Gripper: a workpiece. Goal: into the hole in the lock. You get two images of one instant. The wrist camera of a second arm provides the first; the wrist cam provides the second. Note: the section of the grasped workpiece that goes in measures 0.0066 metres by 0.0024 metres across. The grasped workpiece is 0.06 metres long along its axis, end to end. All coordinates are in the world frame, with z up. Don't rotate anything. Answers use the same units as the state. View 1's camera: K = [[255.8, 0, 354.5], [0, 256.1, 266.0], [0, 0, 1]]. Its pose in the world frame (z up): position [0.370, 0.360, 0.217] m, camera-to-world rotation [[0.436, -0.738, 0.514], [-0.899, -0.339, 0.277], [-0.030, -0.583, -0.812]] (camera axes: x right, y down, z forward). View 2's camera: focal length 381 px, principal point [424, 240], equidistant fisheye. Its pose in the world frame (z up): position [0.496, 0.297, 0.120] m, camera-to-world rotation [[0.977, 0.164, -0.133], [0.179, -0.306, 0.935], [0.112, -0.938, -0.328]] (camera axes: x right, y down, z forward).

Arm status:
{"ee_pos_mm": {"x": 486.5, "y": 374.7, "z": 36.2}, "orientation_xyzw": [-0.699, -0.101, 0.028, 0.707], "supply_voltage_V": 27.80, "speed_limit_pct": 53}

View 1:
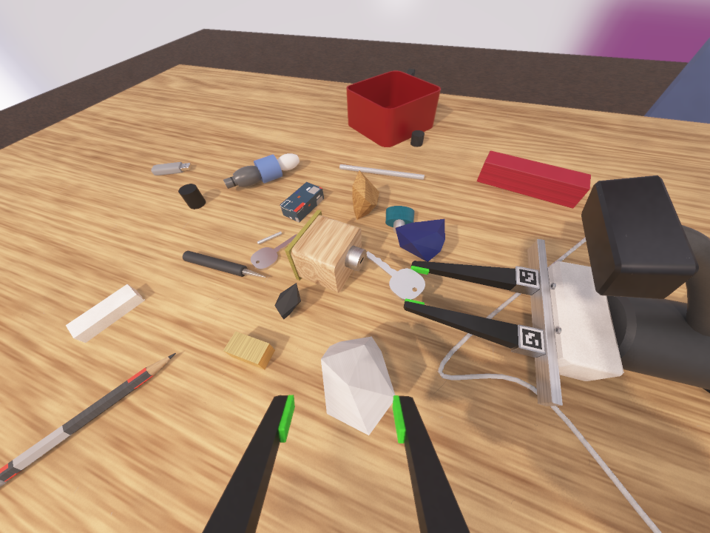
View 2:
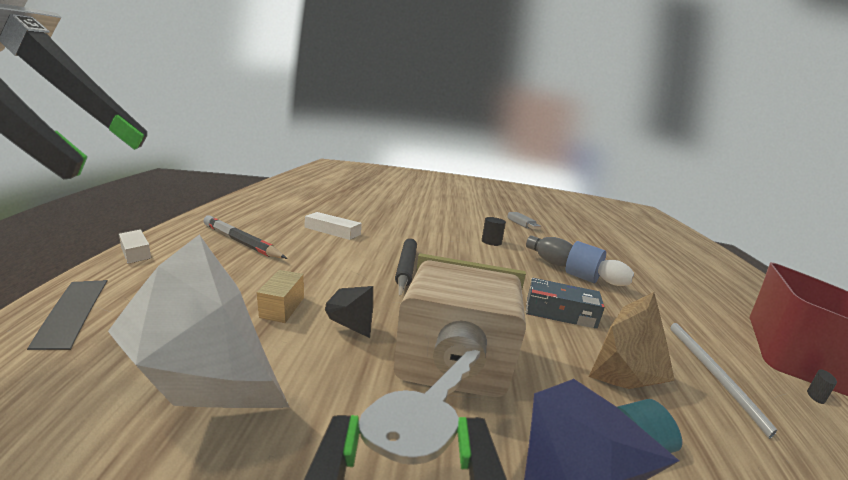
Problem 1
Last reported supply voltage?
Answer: 27.80 V
